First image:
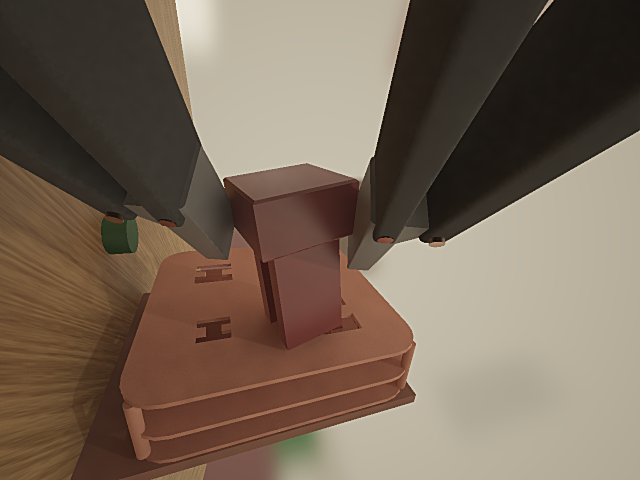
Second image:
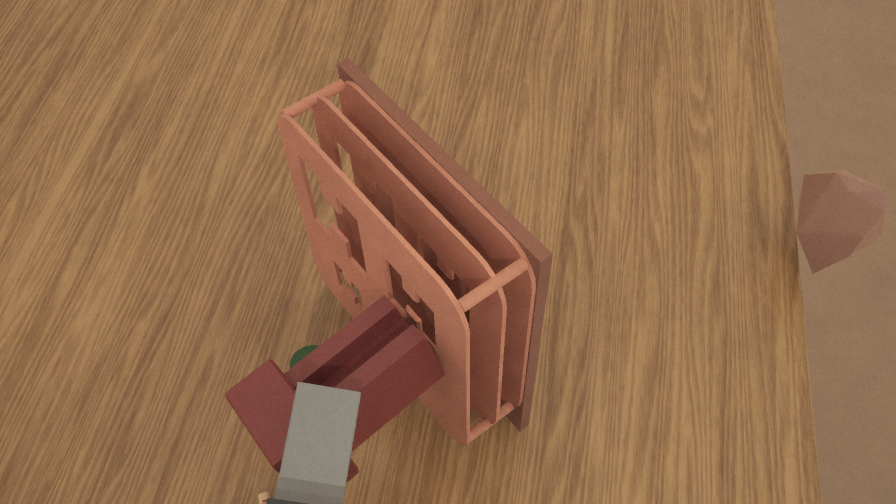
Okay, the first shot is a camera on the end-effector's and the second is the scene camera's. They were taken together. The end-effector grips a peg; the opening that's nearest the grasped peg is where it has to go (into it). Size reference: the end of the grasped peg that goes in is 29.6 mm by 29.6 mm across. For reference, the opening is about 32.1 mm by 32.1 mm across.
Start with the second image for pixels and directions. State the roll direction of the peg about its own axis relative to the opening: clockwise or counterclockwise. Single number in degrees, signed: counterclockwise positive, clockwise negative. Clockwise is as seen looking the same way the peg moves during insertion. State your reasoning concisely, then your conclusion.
Across its tip, its midline runs from (395, 314) to (435, 356)
Matched to the opening, that would run from (393, 311) to (437, 359)
So it's rolled about 11° counterclockwise
Answer: 11
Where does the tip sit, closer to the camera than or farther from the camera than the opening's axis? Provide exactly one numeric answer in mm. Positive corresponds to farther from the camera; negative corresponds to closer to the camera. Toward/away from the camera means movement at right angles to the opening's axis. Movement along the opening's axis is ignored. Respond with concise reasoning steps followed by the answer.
The second image: tip at (415, 334), opening at (409, 305)
The first image: tip at (302, 319), opening at (321, 312)
Let g be the gap along the axis, d the offset away from the second image's camera, and s the offset downward in the second image
s ≈ 11.1 mm
In the second image it looks 4.8 mm out along the axis: 0.96 g + 0.27 d = 4.8
In the first image it looks -9.5 mm across the axis (right is positive): -1.0 d - 0.07 s = -9.5
Solving: g = 2.5 mm, d = 8.7 mm
Answer: 8.7
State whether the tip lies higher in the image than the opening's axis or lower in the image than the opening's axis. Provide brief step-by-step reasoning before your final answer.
Tip at (415, 334), opening at (409, 305)
Gap along the axis ≈ 2.6 mm
Pushed straight in, it lands at (420, 331)
Its miss has a component of 27.0 px down in the image
Scale that way ≈ 2.45 px/mm
Offset = 27.0 / 2.45 = 11.0 mm
Answer: Lower
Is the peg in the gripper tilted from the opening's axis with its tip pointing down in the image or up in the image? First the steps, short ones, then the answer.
Tip at (415, 334)
50 mm back along its center line: (318, 413)
If it were straight, that would be at (312, 404)
The difference has a component of 10.8 px down in the image
At about 2.53 px/mm, that's 10.8 / 2.53 = 4.3 mm
Its tail end leans asin(4.3 / 50) = 5° that way, so its tip points up in the image
Answer: Up
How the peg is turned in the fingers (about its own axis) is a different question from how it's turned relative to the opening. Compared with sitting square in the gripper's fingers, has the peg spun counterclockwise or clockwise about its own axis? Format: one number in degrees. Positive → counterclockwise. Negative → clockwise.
31
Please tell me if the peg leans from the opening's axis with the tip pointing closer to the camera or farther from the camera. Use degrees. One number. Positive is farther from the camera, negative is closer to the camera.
-7
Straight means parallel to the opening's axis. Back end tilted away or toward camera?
away
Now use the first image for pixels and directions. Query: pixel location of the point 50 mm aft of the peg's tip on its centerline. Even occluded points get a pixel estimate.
(292, 231)
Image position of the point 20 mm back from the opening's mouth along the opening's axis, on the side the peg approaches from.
(324, 281)
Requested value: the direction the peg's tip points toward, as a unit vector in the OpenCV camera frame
[0.06, 0.89, 0.45]
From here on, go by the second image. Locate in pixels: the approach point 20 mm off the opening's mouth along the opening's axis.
(369, 332)
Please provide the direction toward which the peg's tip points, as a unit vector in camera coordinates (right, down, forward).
[0.77, -0.61, 0.22]
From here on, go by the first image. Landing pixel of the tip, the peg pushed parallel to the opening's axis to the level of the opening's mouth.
(301, 323)
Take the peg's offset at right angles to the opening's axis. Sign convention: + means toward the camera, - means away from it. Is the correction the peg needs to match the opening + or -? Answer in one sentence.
The correction is -.
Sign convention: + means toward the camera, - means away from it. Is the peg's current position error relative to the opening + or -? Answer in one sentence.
The error is +.
